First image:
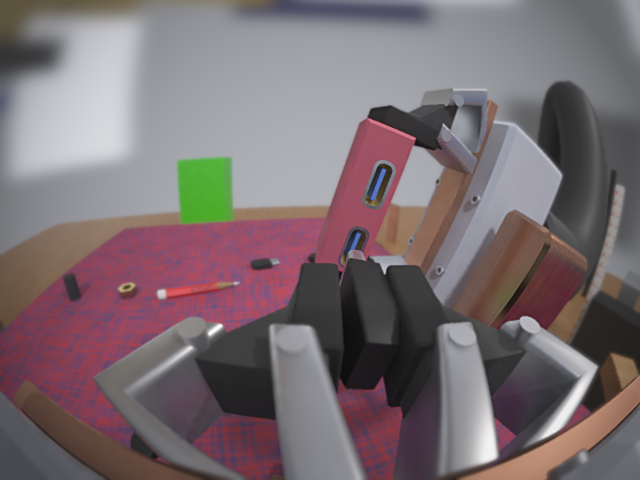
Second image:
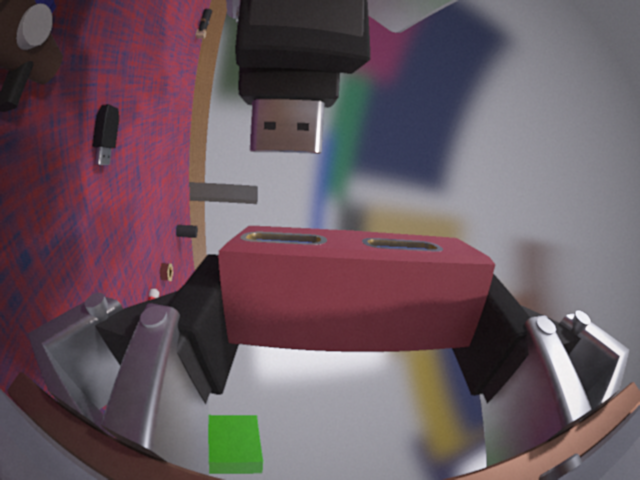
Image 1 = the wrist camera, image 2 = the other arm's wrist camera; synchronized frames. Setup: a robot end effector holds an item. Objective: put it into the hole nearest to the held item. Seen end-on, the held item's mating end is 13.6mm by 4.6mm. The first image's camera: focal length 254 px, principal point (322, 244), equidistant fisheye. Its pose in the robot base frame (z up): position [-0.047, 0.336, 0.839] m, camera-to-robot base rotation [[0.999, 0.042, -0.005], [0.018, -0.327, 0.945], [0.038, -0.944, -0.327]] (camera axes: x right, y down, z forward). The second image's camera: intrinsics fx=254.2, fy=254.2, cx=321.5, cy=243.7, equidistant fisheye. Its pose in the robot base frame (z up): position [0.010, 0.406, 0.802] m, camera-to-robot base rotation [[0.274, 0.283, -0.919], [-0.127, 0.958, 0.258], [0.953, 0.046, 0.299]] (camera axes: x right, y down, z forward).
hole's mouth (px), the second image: (283, 237)
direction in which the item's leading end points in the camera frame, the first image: [-0.01, -0.40, 0.92]
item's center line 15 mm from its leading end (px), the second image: (290, 78)
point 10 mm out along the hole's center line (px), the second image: (284, 185)

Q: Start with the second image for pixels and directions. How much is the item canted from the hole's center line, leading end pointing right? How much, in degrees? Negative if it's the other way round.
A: 0.2

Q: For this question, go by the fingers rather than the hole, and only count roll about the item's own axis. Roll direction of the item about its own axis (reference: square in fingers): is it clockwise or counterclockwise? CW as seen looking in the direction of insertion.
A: clockwise
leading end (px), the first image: (350, 270)
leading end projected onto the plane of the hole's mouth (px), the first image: (346, 247)
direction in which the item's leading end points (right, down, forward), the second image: [-0.06, 0.95, 0.31]
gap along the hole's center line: 0.0162 m
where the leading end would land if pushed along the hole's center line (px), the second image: (282, 234)

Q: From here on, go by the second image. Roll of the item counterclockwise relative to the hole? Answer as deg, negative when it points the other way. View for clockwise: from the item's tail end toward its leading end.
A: 6.4
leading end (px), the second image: (285, 152)
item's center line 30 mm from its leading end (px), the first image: (366, 348)
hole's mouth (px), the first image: (353, 248)

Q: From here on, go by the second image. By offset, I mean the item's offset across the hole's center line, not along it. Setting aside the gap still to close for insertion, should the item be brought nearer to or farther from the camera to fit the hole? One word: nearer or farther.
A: nearer

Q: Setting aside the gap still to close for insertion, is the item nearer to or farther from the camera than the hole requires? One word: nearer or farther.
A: farther

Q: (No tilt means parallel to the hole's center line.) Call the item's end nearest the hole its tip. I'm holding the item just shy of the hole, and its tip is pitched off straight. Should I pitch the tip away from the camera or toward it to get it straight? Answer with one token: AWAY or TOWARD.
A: TOWARD

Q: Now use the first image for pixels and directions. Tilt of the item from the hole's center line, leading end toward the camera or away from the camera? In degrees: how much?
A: toward, 0.8 degrees
